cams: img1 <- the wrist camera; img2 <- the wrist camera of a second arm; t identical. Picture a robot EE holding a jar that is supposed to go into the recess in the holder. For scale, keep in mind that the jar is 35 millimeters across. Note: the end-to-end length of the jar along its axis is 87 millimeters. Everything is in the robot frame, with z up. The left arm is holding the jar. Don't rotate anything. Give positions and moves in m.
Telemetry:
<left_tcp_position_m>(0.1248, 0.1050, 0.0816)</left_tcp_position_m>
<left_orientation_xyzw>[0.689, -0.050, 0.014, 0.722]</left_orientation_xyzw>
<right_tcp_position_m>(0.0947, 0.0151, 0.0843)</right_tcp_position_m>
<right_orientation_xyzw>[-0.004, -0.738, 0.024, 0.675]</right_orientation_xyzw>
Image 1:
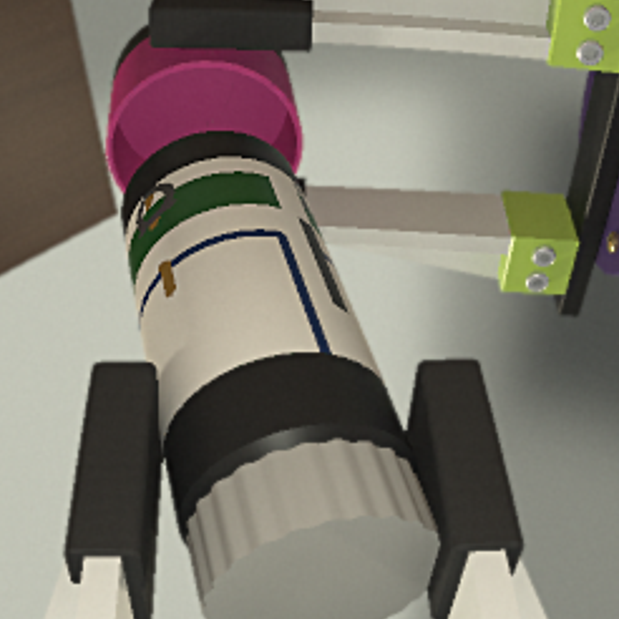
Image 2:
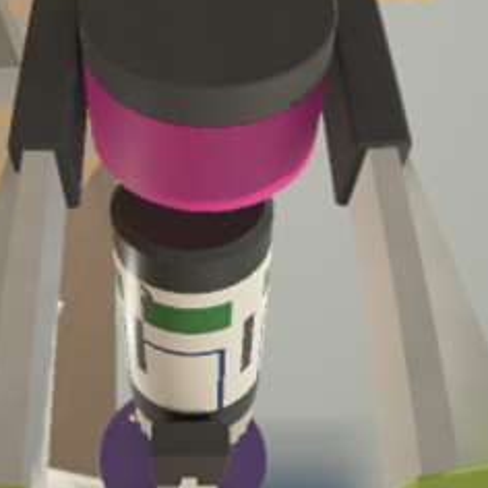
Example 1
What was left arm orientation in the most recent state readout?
[0.689, -0.050, 0.014, 0.722]

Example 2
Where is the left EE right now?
(0.1248, 0.1050, 0.0816)
